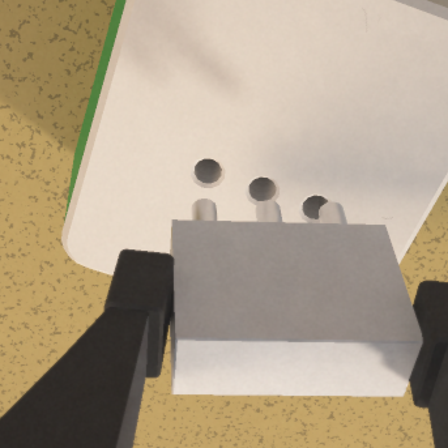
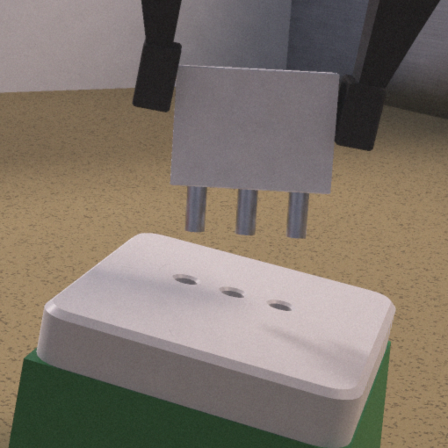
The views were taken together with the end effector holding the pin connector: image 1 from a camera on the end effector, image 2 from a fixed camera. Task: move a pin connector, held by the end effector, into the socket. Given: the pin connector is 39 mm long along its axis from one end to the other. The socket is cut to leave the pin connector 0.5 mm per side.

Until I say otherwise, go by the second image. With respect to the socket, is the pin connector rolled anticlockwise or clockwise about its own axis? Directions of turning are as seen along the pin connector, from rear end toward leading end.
Anticlockwise
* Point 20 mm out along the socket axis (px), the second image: (249, 214)
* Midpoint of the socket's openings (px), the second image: (233, 292)
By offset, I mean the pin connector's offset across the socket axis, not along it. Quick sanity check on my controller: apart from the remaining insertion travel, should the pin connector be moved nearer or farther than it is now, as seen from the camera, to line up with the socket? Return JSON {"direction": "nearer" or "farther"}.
{"direction": "farther"}
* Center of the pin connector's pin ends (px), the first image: (267, 210)
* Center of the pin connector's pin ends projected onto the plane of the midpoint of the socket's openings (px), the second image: (231, 298)
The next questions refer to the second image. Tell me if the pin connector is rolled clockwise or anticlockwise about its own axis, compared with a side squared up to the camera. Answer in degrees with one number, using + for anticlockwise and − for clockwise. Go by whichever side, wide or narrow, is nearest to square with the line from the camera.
4
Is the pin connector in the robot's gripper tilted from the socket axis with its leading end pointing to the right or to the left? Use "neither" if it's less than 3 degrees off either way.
Right
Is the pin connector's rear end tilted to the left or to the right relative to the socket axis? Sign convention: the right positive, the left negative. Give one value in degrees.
-8
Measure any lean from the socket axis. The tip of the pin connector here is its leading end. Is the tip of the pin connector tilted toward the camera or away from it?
toward
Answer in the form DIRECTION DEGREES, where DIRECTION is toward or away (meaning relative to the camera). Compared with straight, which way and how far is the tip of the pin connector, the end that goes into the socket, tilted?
toward 7
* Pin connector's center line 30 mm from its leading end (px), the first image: (287, 326)
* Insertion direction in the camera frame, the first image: [0.08, -0.57, 0.82]
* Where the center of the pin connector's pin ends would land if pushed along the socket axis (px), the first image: (268, 169)
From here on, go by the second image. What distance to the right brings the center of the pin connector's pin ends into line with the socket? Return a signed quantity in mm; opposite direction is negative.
0
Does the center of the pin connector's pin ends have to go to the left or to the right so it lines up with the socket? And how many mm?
0 mm
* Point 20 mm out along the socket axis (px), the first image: (261, 242)
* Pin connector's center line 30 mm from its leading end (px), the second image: (253, 107)
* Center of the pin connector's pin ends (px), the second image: (245, 233)
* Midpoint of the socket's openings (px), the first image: (262, 191)
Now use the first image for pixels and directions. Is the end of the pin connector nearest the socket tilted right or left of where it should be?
left
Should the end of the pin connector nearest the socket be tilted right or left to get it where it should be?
right
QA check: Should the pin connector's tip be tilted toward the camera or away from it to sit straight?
The tip should be tilted 9° away from the camera.
